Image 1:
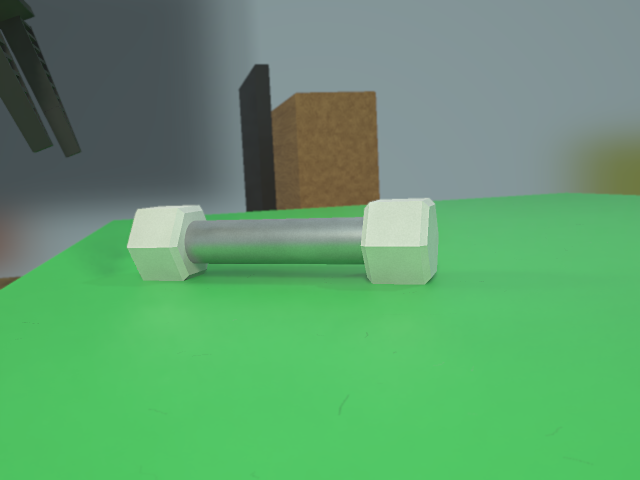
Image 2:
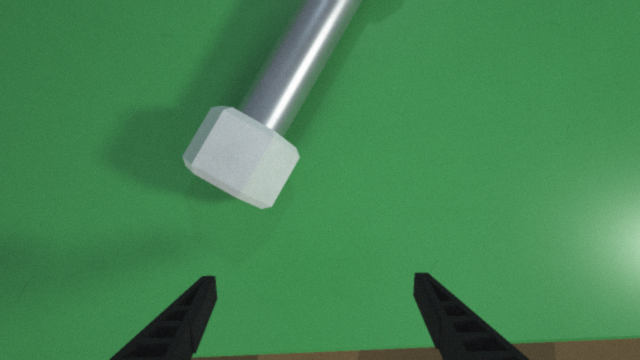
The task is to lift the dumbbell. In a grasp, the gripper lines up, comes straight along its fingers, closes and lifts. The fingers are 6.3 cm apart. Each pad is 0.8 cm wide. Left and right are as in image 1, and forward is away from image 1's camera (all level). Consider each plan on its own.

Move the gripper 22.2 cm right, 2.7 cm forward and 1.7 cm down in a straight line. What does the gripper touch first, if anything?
Nothing

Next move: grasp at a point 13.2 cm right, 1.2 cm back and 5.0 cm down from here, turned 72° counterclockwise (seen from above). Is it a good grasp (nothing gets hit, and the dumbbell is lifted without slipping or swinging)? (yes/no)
no

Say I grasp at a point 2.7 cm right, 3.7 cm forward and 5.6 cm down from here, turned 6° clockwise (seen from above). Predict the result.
It slips out as the fingers close.

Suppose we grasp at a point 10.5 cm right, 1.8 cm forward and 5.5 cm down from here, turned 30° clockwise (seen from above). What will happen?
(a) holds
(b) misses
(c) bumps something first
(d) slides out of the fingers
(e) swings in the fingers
a

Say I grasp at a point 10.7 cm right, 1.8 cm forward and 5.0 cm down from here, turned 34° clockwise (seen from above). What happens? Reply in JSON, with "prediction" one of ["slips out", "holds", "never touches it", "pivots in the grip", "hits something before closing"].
{"prediction": "holds"}

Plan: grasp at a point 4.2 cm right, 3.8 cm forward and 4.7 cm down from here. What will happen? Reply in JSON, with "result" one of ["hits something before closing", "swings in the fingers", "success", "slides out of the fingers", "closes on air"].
{"result": "slides out of the fingers"}

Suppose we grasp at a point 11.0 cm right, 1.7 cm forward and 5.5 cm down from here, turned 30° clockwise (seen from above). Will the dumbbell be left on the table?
No.
